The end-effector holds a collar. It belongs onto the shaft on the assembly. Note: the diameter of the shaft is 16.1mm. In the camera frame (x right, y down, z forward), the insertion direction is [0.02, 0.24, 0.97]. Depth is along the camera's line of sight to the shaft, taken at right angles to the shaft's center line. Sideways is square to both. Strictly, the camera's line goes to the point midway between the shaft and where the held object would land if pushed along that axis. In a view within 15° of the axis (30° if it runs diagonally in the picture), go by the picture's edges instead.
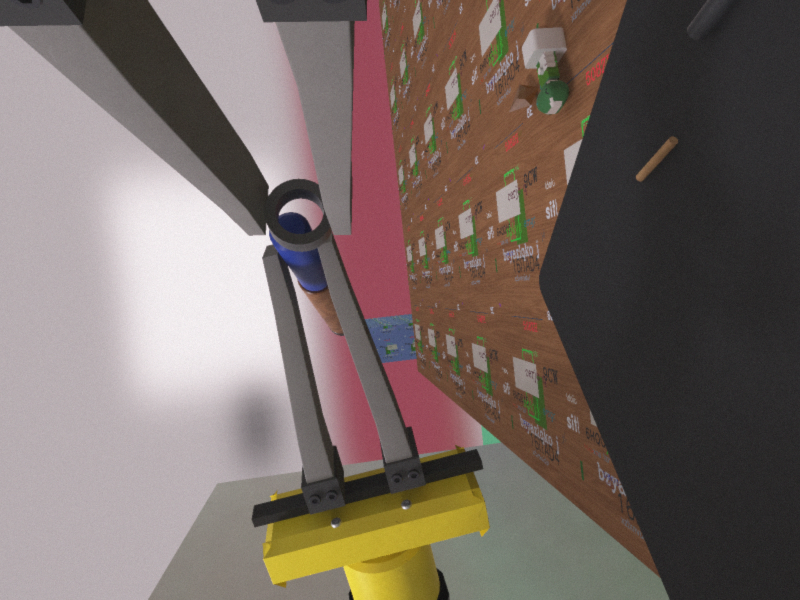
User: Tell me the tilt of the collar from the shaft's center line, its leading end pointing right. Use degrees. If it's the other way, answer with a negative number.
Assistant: -5

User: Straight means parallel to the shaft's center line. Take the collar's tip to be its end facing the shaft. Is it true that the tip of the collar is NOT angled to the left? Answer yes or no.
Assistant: no

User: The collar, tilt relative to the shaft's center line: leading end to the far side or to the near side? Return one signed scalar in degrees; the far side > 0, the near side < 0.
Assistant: 7

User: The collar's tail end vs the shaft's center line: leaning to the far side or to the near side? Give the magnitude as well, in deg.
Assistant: near side, 7 degrees

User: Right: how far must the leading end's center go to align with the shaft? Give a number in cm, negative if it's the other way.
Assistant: -0.57

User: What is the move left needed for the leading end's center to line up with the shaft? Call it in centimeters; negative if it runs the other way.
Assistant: 0.57
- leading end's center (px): (301, 220)
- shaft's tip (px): (288, 229)
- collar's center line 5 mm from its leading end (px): (300, 215)
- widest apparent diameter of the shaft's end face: 32 px
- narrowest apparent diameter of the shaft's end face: 29 px
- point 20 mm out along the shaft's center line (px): (276, 208)
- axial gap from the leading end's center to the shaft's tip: 0.82 cm
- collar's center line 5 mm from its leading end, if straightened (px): (298, 214)
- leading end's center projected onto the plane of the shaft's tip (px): (305, 228)
